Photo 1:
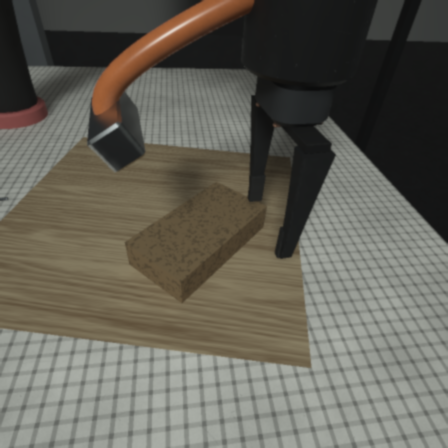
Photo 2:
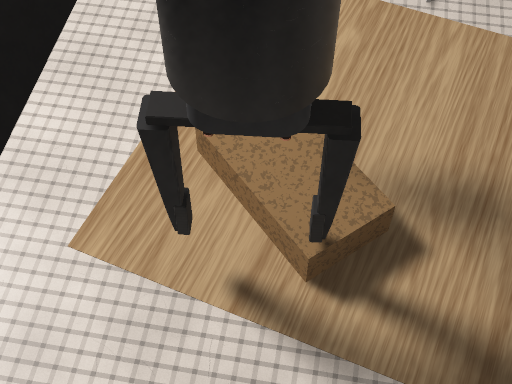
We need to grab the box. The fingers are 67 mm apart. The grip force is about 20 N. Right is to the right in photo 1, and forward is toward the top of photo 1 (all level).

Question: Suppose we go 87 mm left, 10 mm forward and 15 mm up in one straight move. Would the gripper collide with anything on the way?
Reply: No
